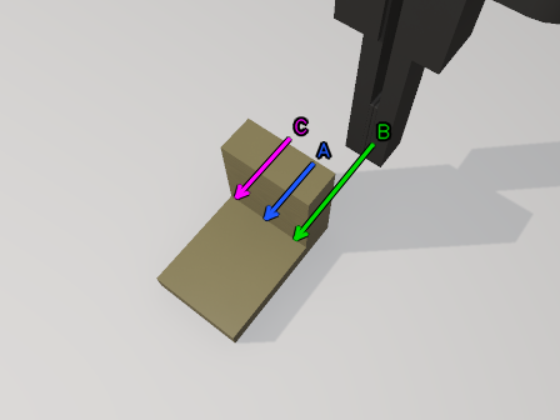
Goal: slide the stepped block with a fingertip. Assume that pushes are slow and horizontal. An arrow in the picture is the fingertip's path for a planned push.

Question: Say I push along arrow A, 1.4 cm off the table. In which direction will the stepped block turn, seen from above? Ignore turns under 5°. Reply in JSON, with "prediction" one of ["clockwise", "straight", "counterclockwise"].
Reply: {"prediction": "straight"}
